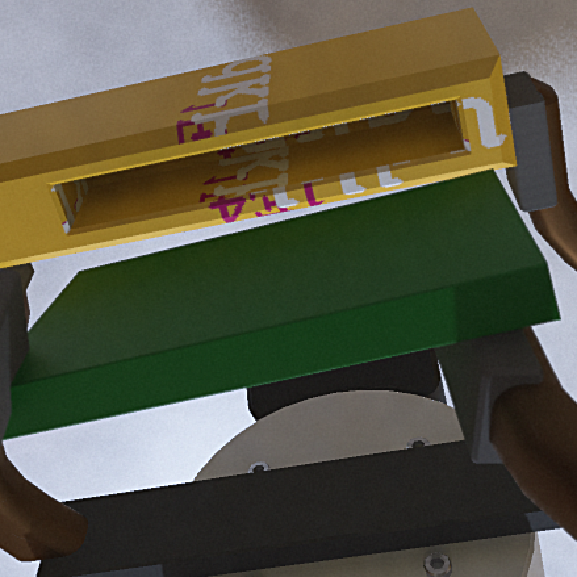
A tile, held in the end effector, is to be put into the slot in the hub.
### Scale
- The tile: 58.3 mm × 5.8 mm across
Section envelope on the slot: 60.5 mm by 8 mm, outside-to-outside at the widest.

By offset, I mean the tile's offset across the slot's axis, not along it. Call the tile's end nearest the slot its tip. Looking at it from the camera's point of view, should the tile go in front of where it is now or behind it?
front

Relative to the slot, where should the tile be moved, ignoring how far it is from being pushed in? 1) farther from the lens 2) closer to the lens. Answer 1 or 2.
2

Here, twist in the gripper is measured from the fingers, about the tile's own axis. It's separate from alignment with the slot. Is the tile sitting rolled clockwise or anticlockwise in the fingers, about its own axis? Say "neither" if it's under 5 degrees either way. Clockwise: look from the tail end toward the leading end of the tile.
Anticlockwise

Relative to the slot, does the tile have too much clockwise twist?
No.

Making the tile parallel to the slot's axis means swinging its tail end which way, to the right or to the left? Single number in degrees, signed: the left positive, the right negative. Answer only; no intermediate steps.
-4.5

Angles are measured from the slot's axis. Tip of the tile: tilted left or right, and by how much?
Right by 4.5°

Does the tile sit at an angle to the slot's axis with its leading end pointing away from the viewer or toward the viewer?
Away

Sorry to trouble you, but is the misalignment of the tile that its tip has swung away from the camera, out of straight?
Yes
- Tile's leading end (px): x=283, y=241
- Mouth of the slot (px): x=254, y=169
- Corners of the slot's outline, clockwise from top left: x=51, y=186, x=457, y=101, x=466, y=151, x=69, y=231
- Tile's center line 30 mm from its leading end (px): x=259, y=333
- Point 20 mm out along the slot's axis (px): x=246, y=241
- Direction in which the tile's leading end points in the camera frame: [0.12, -0.22, 0.97]
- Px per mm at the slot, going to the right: 6.8
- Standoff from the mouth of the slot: 12.5 mm
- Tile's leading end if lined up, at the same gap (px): x=249, y=211
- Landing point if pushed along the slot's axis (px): x=284, y=196
